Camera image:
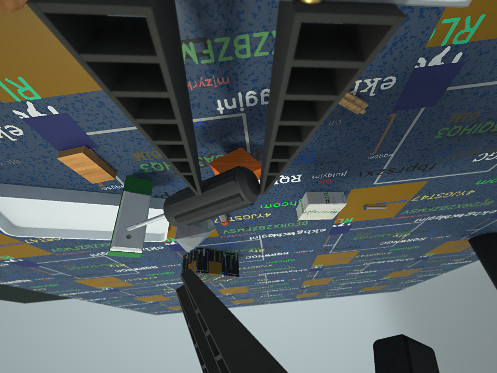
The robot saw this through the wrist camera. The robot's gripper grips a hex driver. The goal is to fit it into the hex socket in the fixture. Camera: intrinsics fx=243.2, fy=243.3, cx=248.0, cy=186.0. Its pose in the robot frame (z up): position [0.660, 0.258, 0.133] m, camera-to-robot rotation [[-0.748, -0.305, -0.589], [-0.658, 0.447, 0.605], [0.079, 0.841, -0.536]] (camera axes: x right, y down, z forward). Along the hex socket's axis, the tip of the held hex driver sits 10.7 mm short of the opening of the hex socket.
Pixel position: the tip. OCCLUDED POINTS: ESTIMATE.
(128, 228)
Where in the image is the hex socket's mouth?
(128, 236)
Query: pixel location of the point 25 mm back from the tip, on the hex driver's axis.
(151, 220)
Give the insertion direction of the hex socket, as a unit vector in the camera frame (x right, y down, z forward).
[-0.50, 0.50, 0.71]
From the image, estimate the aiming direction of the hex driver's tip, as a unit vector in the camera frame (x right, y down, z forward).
[-0.84, 0.31, 0.44]
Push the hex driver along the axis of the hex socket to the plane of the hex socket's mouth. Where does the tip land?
(126, 234)
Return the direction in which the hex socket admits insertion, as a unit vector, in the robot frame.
[-0.20, 0.98, 0.00]
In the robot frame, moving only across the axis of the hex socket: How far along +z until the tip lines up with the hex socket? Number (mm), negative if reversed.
1.8
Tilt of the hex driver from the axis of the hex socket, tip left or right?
Left
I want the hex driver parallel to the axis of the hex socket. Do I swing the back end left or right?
Left
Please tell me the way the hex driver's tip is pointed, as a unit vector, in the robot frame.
[0.28, 0.96, -0.04]
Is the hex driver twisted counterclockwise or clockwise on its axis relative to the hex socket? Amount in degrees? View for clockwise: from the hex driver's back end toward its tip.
Can't tell exactly from this view: somewhere between 41° clockwise and 14° counterclockwise. A closer look or another angle would help.
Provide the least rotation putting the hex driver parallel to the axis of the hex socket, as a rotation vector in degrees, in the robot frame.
[3, 1, 27]
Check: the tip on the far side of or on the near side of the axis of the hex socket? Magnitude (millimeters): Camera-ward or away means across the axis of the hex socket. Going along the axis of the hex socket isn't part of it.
Far side, 1.5 mm
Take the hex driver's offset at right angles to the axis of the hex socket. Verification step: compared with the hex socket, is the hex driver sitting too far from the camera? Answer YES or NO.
YES
